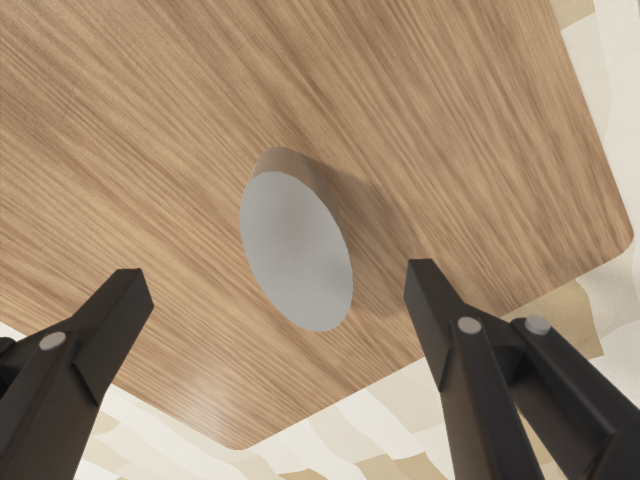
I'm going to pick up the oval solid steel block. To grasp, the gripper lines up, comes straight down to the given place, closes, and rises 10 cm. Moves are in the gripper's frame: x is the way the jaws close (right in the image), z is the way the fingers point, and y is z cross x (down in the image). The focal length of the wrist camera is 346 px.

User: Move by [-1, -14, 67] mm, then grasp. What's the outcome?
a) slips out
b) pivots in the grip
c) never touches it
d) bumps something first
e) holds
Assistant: a
